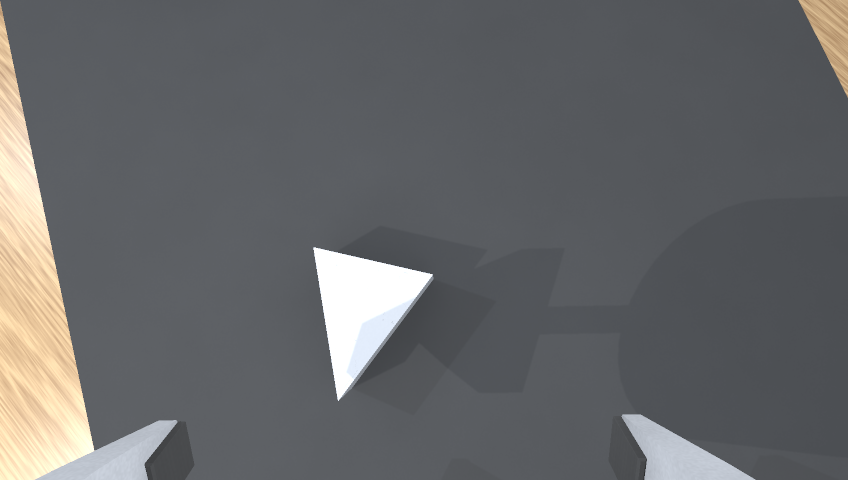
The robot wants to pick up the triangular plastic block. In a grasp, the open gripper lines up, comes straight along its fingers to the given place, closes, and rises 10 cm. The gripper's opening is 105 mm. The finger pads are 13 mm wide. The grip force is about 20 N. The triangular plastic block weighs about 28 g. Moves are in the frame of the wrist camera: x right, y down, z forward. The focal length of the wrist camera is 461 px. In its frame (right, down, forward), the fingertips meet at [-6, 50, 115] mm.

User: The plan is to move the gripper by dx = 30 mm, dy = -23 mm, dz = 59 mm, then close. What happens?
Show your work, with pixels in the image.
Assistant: Open fingertips: [347, 313] and [626, 309]
Their height above the table: 18 mm
Way in: a finger hits the triangular plastic block at [338, 344].
Answer: A finger hits the triangular plastic block on the way in.

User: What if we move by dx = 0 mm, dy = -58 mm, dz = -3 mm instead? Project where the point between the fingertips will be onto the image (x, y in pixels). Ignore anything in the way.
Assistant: [397, 207]

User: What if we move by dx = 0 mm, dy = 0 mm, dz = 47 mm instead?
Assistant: [404, 382]

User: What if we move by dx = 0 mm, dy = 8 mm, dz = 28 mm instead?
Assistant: [403, 428]

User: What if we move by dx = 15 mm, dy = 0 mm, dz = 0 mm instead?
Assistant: [458, 440]
